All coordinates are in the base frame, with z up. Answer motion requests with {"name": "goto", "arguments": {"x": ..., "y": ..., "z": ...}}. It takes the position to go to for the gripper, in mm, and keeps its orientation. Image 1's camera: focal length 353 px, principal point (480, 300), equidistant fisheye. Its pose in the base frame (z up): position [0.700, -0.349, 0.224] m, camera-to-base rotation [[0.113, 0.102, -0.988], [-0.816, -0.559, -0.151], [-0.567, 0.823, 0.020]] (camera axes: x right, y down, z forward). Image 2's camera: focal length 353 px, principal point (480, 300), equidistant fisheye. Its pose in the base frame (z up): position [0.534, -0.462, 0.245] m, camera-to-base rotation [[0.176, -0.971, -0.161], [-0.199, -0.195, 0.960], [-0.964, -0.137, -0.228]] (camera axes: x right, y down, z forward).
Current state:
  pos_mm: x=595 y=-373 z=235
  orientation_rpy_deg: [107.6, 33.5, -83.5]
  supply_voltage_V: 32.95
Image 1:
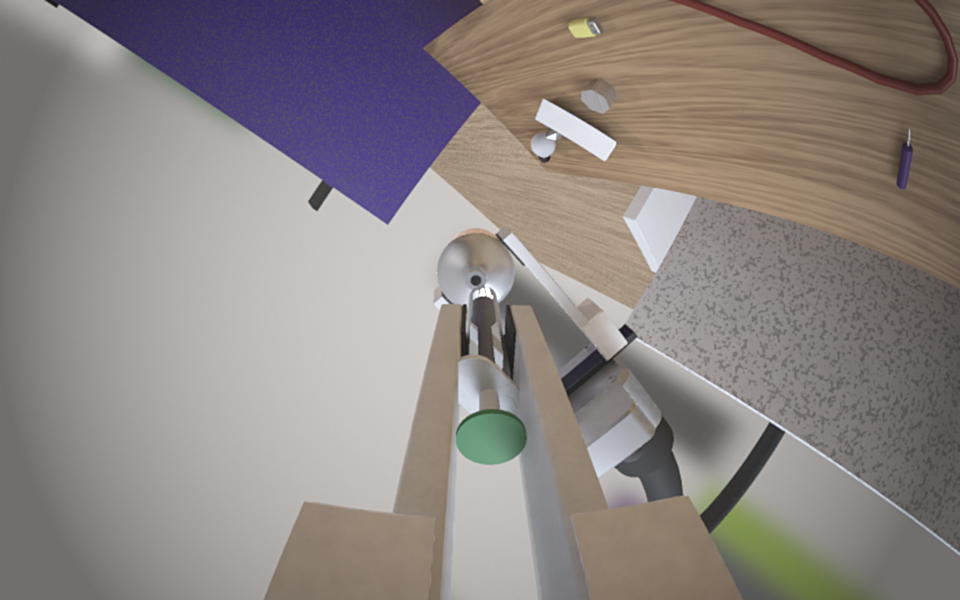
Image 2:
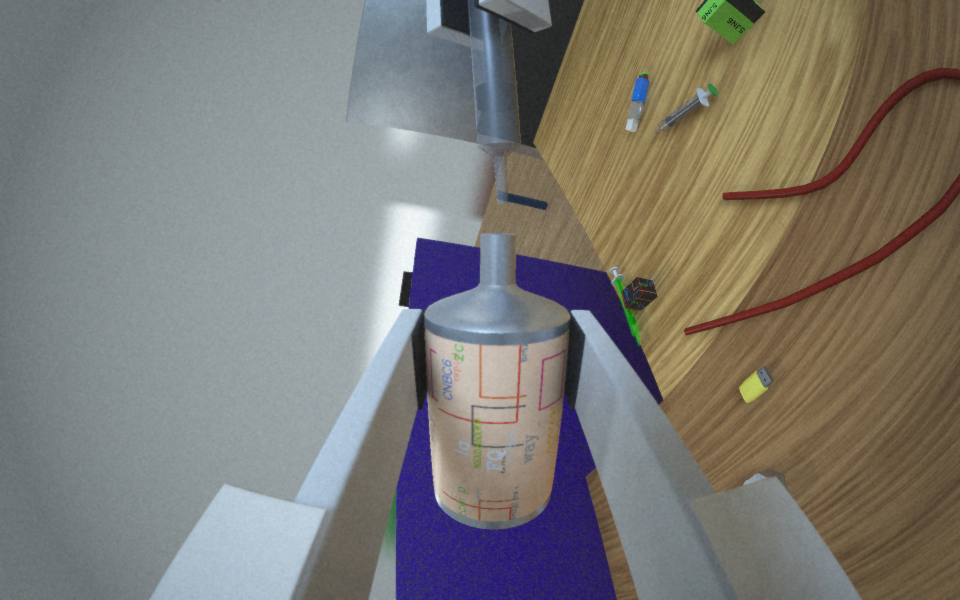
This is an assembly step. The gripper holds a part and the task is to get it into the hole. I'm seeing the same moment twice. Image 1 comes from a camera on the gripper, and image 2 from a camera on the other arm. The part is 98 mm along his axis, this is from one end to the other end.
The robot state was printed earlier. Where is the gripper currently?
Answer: x=595 y=-373 z=235
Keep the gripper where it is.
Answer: {"name": "goto", "arguments": {"x": 595, "y": -373, "z": 235}}
